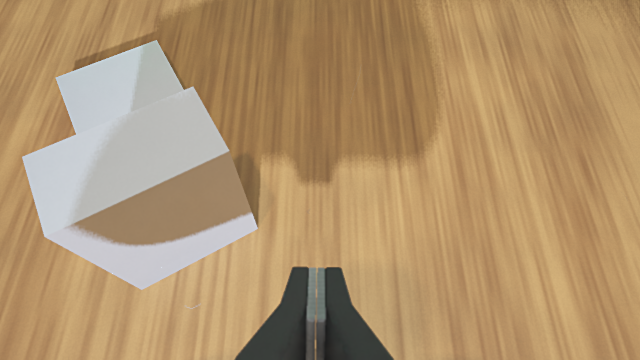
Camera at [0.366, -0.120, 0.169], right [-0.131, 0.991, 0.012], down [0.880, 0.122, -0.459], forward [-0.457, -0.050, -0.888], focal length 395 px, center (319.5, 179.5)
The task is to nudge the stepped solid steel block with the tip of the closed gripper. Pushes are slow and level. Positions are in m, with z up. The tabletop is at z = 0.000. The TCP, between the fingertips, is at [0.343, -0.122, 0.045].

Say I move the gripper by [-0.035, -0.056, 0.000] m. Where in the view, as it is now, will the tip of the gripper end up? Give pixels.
[171, 176]

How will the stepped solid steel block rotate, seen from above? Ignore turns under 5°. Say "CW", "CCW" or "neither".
neither
